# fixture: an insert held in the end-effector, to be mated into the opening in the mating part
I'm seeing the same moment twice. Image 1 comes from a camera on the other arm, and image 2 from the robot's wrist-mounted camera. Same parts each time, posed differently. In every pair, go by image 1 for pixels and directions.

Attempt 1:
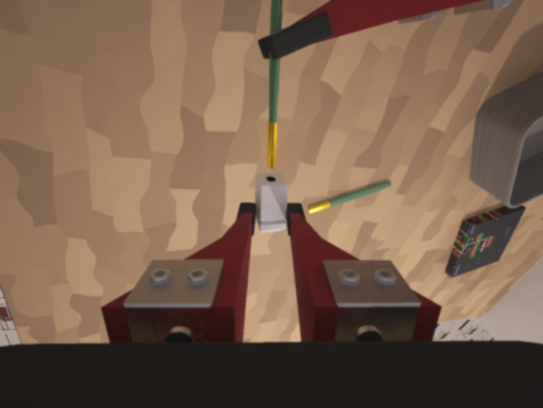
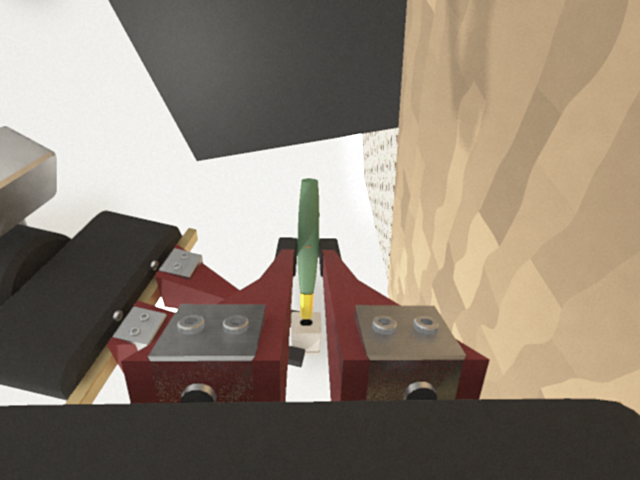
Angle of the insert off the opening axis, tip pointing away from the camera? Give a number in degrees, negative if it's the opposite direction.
0

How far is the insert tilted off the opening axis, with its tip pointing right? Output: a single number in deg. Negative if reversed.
0

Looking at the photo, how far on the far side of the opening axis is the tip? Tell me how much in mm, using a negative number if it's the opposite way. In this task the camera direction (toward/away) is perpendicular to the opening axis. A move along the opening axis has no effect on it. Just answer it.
-0.1
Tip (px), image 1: (271, 166)
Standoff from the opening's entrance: 5.9 mm

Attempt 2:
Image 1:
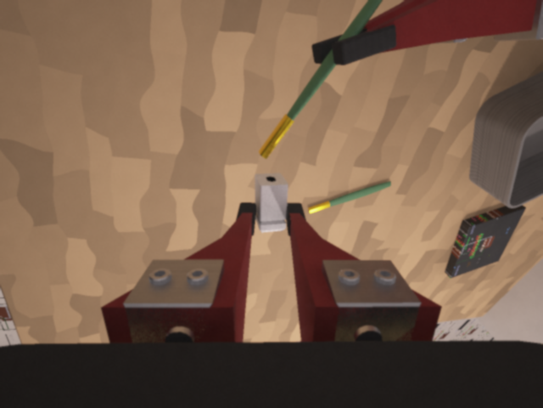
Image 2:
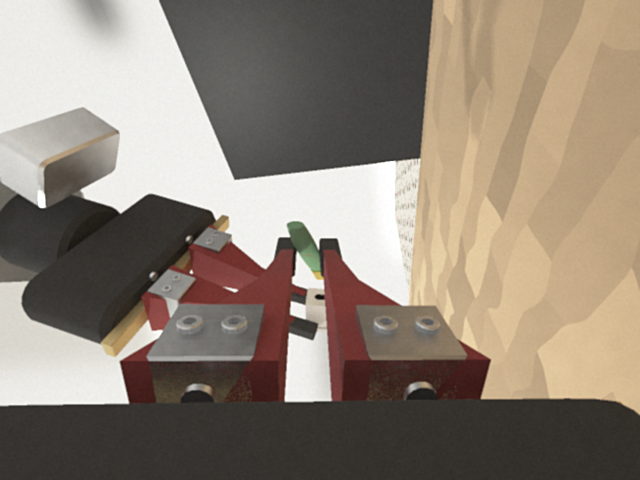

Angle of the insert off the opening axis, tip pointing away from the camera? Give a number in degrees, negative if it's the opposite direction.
-2

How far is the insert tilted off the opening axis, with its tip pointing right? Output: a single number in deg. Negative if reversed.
-34

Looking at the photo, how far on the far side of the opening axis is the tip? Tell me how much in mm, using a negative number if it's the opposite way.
-1.6
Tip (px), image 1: (262, 155)
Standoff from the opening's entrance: 11.3 mm

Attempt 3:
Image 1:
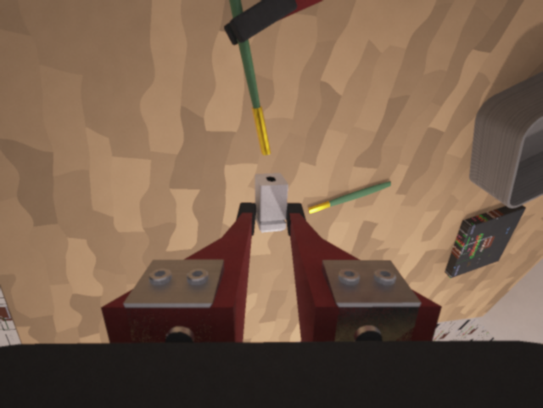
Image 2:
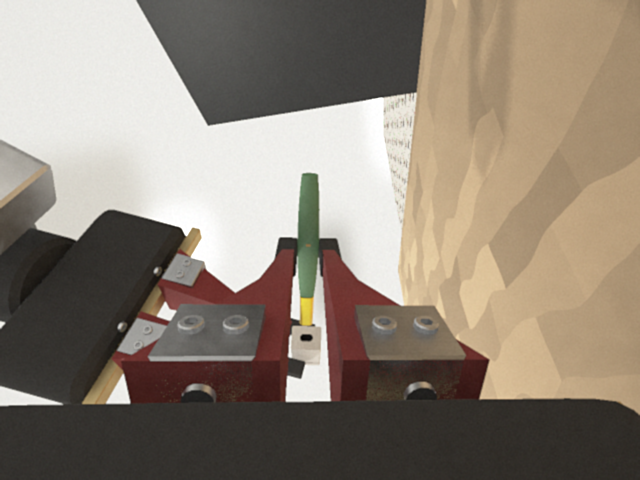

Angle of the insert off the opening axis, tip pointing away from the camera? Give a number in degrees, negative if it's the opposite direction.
2

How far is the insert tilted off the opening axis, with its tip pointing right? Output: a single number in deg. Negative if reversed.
12

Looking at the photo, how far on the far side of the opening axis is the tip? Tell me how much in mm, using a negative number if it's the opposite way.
-0.7
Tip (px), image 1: (266, 153)
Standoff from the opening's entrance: 12.0 mm

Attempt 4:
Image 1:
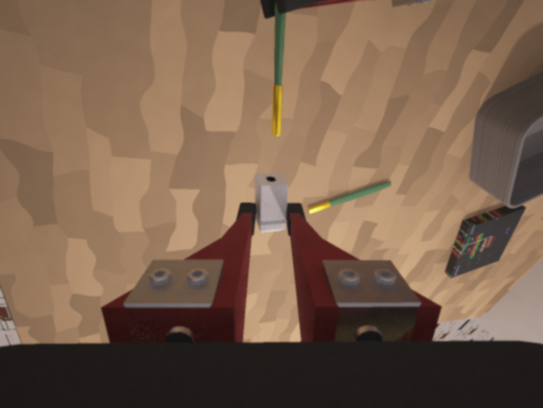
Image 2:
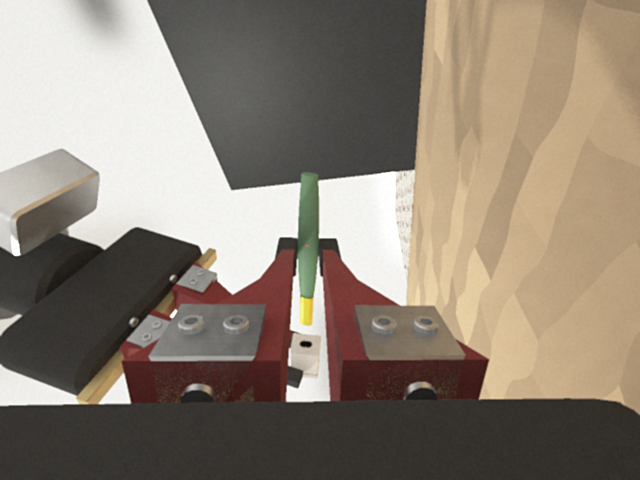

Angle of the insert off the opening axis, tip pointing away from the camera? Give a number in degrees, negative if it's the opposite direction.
0

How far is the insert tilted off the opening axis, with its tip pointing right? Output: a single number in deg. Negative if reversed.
0

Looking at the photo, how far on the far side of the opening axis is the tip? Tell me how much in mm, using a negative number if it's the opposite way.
0.4
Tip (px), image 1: (276, 134)
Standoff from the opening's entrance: 19.8 mm

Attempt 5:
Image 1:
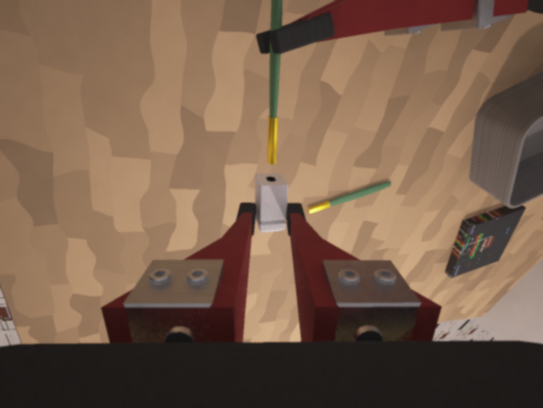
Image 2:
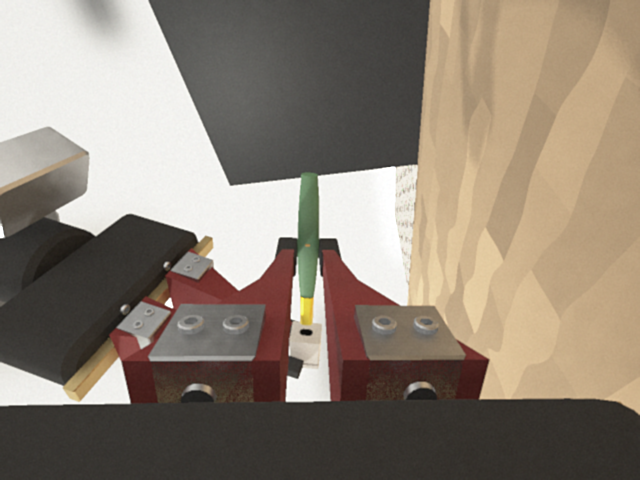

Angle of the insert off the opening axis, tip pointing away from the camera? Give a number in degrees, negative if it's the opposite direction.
0

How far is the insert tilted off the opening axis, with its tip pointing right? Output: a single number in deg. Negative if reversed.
0

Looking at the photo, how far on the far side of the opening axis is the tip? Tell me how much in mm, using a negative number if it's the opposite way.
0.0
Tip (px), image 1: (271, 162)
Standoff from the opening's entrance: 7.8 mm
